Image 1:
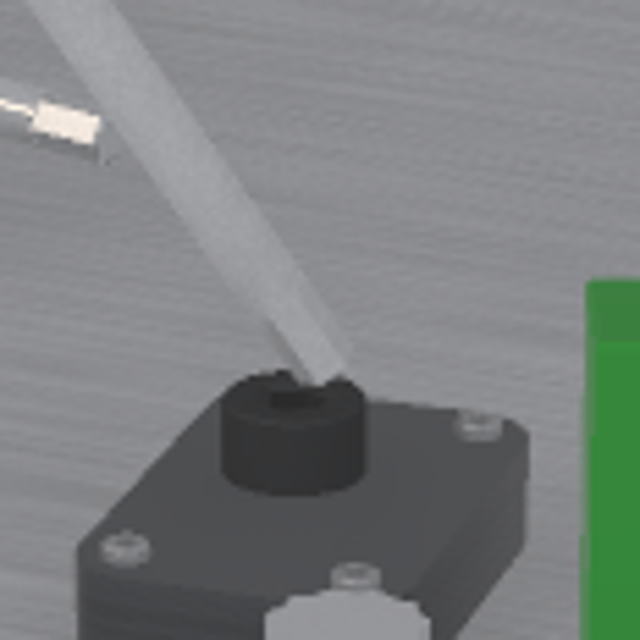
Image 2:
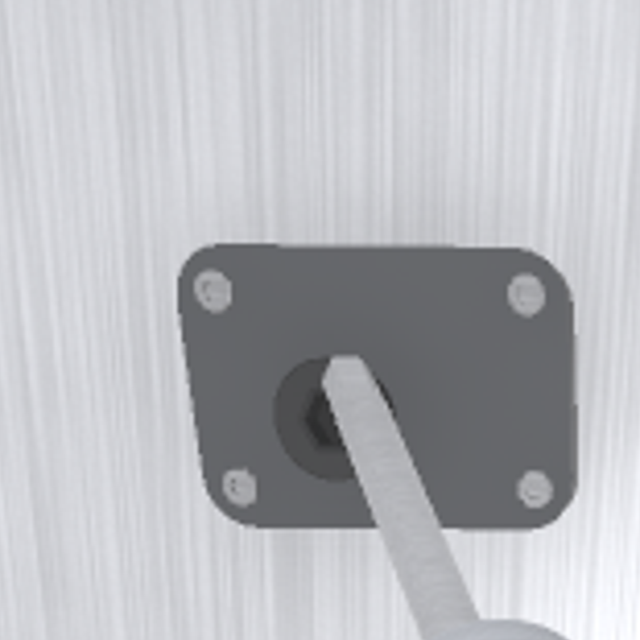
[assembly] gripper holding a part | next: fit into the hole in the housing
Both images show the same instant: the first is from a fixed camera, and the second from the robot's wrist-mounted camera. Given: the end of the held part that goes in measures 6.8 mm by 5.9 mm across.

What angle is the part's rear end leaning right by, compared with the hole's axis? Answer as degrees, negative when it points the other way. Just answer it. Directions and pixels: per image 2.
20
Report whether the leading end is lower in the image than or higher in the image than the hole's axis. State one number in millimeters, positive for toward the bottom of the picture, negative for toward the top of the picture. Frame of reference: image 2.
-5.1
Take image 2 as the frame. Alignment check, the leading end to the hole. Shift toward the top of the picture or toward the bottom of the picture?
down
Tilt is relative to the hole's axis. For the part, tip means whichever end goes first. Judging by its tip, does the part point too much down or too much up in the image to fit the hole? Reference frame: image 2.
up
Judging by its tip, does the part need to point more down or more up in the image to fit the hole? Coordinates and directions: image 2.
down
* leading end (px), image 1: (328, 366)
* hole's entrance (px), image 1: (293, 395)
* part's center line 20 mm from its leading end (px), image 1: (227, 224)
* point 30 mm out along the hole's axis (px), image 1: (293, 119)
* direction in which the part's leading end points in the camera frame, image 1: [0.52, 0.69, 0.50]
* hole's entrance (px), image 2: (328, 420)
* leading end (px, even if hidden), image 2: (347, 378)
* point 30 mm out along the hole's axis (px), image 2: (269, 429)
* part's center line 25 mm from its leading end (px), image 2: (389, 479)
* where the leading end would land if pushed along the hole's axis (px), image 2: (356, 378)
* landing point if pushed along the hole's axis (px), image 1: (328, 416)
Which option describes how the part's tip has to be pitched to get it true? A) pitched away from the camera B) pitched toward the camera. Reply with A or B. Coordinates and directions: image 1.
B
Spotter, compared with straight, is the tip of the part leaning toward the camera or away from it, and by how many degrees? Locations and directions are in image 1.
Away from the camera, 13°
